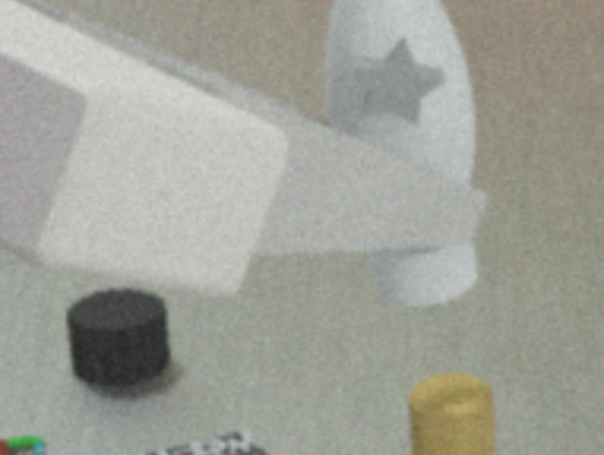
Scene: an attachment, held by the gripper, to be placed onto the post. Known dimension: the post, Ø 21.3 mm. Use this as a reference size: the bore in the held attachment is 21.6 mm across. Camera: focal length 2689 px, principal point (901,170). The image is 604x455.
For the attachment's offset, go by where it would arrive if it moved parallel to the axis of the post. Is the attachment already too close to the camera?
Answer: No
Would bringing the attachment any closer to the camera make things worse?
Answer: No
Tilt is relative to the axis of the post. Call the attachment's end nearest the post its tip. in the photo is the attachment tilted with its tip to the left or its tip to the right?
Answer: right
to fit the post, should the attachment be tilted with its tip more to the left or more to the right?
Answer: left
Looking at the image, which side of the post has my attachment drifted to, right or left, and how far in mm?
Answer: Left, 4.9 mm
